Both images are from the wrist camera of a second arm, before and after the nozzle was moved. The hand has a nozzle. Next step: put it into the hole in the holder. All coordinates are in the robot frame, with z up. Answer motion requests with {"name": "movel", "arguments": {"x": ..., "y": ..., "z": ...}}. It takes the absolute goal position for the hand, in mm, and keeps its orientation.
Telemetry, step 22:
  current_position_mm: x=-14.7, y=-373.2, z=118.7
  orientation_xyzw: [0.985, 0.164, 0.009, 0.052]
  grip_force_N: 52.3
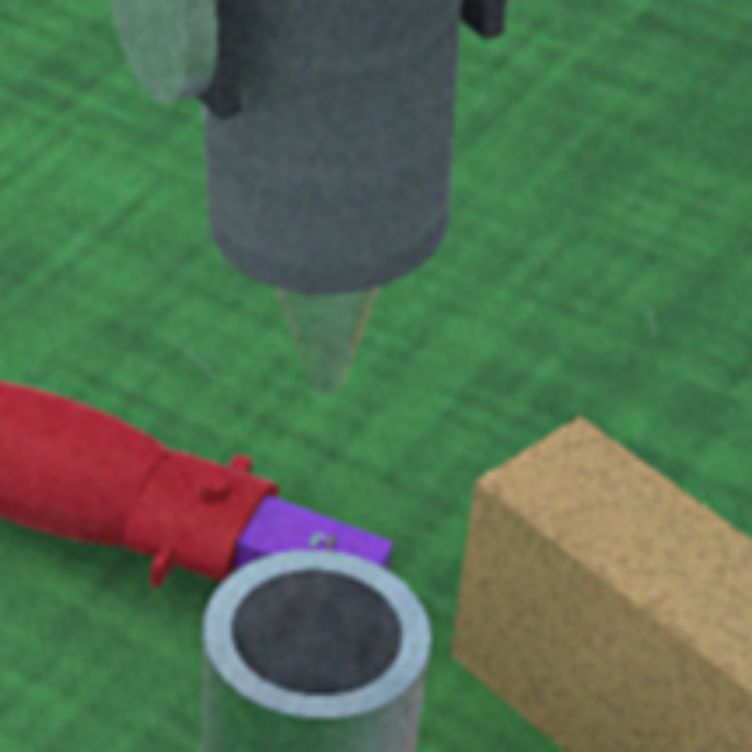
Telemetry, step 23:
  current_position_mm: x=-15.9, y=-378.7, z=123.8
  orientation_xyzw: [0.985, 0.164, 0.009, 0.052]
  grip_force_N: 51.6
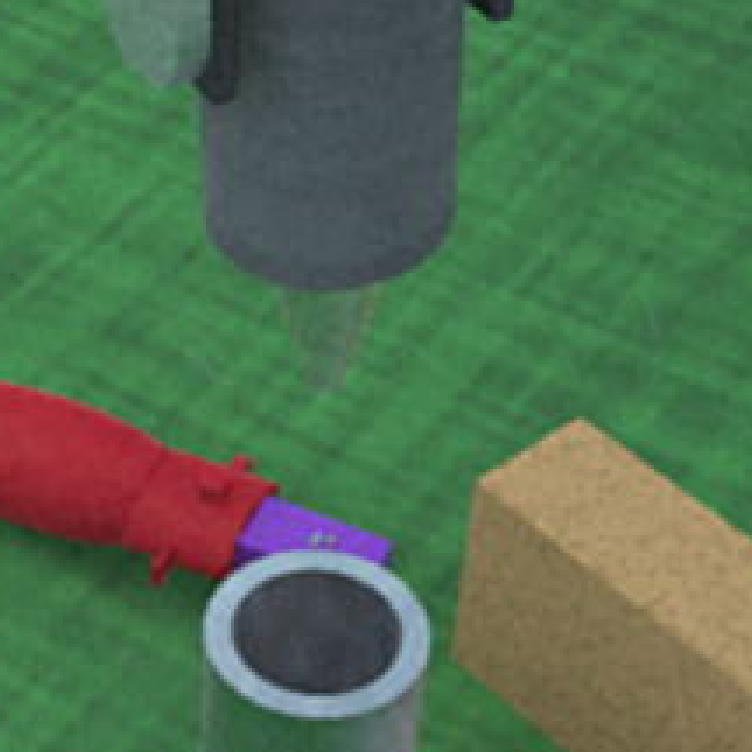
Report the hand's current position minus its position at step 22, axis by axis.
x=-1.2, y=-5.5, z=5.1
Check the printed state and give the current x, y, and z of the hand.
x=-15.9, y=-378.7, z=123.8
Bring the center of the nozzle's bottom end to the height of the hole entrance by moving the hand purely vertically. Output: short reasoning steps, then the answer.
Now at x=-15.9, y=-378.7, z=123.8
Move by x=0.0, y=0.0, z=-27.1
x: -15.9 + 0.0 = -15.9
y: -378.7 + 0.0 = -378.7
z: 123.8 - 27.1 = 96.7
Answer: {"name": "movel", "arguments": {"x": -15.9, "y": -378.7, "z": 96.7}}
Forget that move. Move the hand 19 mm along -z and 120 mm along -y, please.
{"name": "movel", "arguments": {"x": -15.9, "y": -498.7, "z": 104.8}}
